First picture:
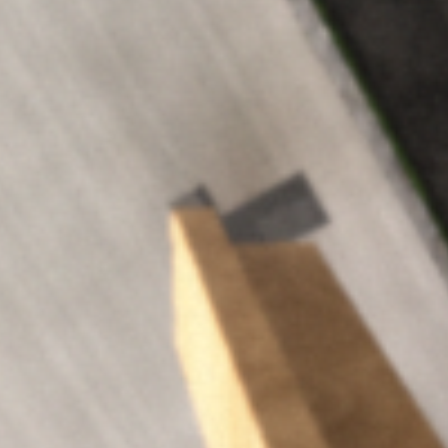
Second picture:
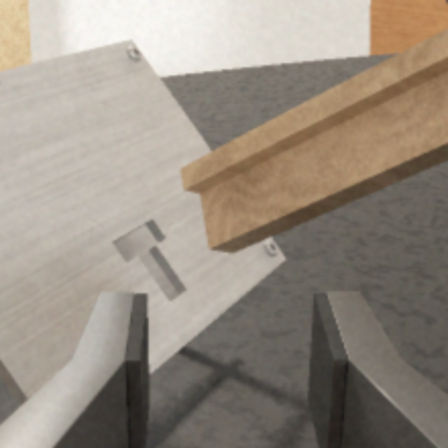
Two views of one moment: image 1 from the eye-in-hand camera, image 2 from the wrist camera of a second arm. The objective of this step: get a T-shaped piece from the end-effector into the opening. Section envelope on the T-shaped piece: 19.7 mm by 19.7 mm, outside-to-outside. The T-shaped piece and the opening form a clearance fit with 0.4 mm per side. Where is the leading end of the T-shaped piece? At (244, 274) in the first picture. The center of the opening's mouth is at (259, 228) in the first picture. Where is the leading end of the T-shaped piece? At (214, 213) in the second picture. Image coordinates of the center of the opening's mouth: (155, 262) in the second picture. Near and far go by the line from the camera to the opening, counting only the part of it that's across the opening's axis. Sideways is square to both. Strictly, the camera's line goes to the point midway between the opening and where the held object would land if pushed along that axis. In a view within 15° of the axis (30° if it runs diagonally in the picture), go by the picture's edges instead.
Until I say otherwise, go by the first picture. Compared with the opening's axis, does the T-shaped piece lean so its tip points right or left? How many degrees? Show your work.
Tip at (244, 274)
50 mm back along its center line: (306, 405)
If it were straight, that would be at (228, 397)
The difference has a component of 78.0 px right
At about 8.87 px/mm, that's 78.0 / 8.87 = 8.8 mm
Its back end leans asin(8.8 / 50) = 10° that way, so its tip points left
Final answer: left, 10 deg
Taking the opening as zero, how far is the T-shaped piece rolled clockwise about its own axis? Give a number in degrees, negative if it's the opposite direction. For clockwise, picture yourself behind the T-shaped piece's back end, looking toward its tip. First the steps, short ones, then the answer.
Across its tip, its midline runs from (174, 277) to (313, 270)
Matched to the opening, that would run from (185, 310) to (304, 237)
So it's rolled about 29° clockwise
Final answer: 29
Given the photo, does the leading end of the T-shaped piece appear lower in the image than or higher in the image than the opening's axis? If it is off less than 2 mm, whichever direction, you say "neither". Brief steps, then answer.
Tip at (244, 274), opening at (259, 228)
Gap along the axis ≈ 22.7 mm
Pushed straight in, it lands at (250, 233)
Its miss has a component of 4.3 px toward the bottom of the picture
Scale that way ≈ 6.35 px/mm
Offset = 4.3 / 6.35 = 0.7 mm
Final answer: neither
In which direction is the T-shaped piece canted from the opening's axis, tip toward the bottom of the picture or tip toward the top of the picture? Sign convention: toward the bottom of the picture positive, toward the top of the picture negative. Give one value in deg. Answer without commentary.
-1
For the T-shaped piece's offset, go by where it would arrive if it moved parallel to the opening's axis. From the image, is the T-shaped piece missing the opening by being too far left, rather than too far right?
Yes
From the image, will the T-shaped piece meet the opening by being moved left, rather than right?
No
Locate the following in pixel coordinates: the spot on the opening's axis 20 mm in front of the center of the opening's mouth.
(255, 264)
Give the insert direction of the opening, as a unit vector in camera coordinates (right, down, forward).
[0.01, -0.38, 0.93]
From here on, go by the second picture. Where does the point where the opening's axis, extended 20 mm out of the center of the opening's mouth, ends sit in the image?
(210, 224)
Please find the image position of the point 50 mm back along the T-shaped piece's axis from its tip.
(383, 132)
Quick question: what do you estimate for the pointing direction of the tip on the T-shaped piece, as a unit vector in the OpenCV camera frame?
[-0.70, 0.30, 0.65]
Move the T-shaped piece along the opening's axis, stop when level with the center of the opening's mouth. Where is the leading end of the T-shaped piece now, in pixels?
(152, 257)
